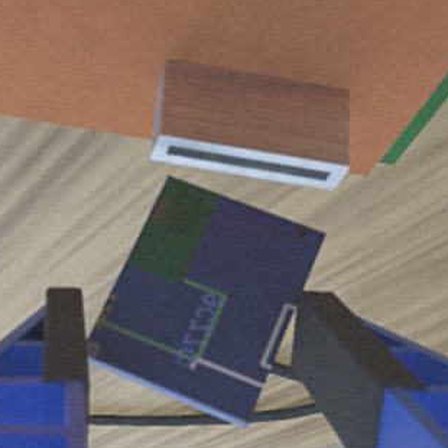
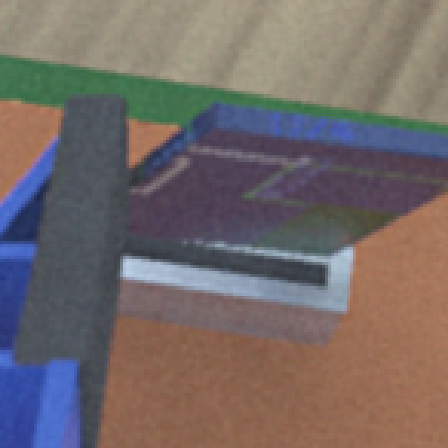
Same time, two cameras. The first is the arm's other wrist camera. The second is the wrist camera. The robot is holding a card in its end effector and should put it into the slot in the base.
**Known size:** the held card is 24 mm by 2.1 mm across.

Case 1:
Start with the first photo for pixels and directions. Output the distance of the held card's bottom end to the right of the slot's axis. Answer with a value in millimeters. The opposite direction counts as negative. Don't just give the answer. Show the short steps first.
Leading end at (245, 206), slot at (248, 163)
Gap along the axis ≈ 7.5 mm
Pushed straight in, it lands at (247, 163)
Its miss has a component of 0.9 px to the left
Scale that way ≈ 6.97 px/mm
Offset = 0.9 / 6.97 = 0.1 mm
Final answer: -0.1

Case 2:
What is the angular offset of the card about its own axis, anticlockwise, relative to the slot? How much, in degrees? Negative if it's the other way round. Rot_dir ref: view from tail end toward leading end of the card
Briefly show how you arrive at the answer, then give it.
Across its leading end, its midline runs from (167, 178) to (325, 236)
Matched to the slot, that would run from (169, 172) to (321, 242)
So it's rolled about 8° anticlockwise
Final answer: 8

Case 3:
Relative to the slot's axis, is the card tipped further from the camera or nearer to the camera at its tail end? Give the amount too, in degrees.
5 degrees nearer

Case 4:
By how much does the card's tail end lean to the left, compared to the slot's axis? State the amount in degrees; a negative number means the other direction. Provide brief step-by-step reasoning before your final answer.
Leading end at (245, 206)
30 mm back along its center line: (167, 378)
If it were straight, that would be at (235, 398)
The difference has a component of 69.0 px to the left
At about 7.6 px/mm, that's 69.0 / 7.6 = 9.1 mm
Its tail end leans asin(9.1 / 30) = 18° that way, so its leading end points to the right
Final answer: 18

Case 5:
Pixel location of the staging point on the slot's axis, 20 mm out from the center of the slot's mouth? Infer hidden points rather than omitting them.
(242, 283)

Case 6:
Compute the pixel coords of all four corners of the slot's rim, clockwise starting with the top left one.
(169, 145), (331, 172), (325, 181), (165, 154)

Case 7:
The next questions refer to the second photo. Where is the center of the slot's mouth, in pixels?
(200, 256)

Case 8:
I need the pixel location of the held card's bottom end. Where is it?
(206, 233)

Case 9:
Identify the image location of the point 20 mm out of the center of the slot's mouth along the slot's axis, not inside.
(214, 190)

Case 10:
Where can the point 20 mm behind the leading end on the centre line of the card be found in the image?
(296, 175)

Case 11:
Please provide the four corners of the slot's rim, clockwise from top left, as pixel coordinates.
(73, 224), (330, 264), (327, 288), (69, 248)

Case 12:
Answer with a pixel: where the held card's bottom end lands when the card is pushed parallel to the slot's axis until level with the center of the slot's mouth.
(202, 256)
